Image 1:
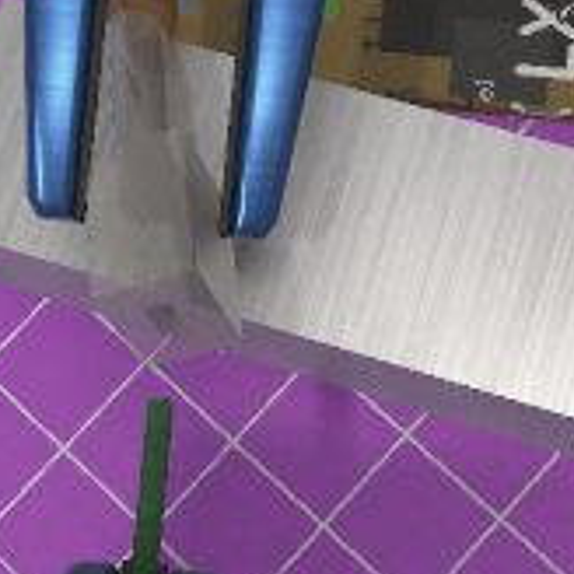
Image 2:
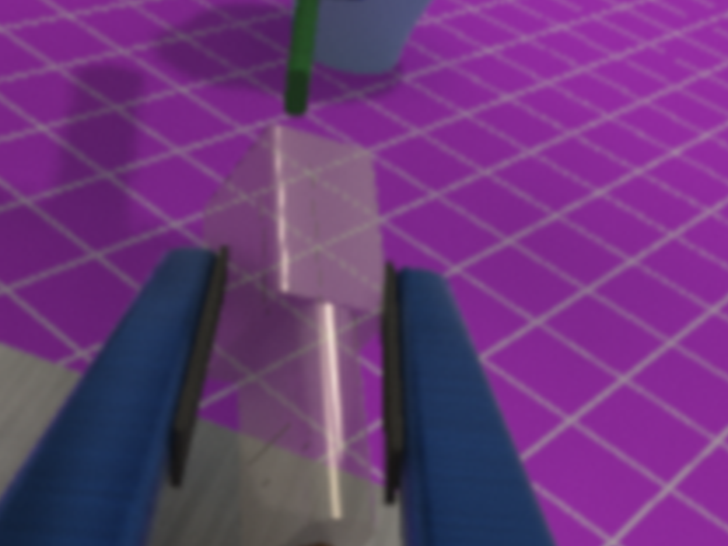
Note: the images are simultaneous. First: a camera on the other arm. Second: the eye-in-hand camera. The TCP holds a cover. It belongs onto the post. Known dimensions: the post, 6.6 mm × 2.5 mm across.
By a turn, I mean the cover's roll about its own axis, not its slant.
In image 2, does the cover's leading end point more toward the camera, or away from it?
Away
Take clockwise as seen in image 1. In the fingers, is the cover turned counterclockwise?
Yes
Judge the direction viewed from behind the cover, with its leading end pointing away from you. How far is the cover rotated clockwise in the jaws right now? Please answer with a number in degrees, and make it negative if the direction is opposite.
+25
